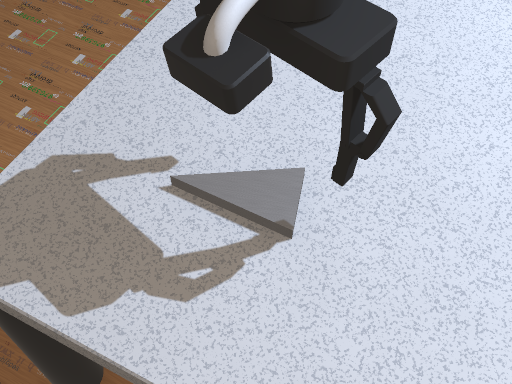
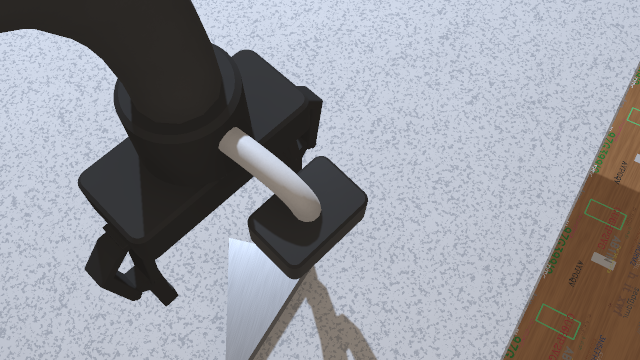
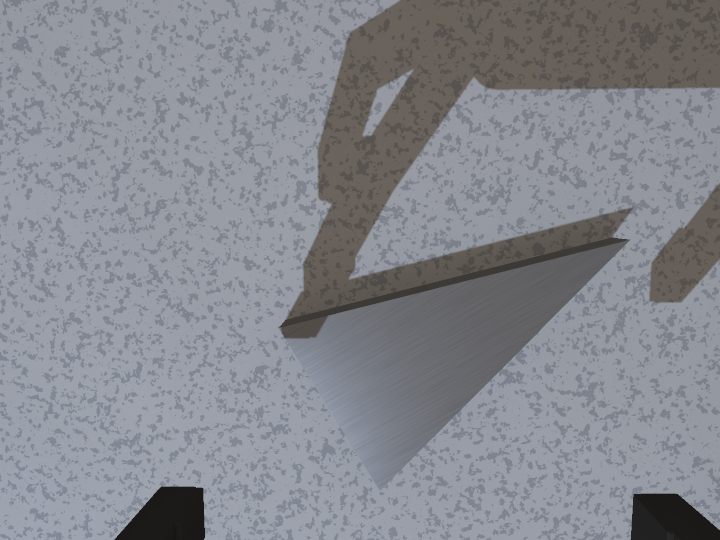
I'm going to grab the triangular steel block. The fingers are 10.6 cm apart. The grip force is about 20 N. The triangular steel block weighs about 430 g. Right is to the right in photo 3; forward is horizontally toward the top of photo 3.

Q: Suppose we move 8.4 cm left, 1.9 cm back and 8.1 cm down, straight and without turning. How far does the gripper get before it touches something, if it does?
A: About 7.6 cm

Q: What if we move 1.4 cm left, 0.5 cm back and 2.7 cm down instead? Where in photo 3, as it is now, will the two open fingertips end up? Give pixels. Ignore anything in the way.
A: (188, 474) and (538, 479)

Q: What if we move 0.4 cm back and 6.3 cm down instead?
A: (260, 426) and (546, 429)

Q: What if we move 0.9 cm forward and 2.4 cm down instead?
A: (230, 438) and (592, 443)
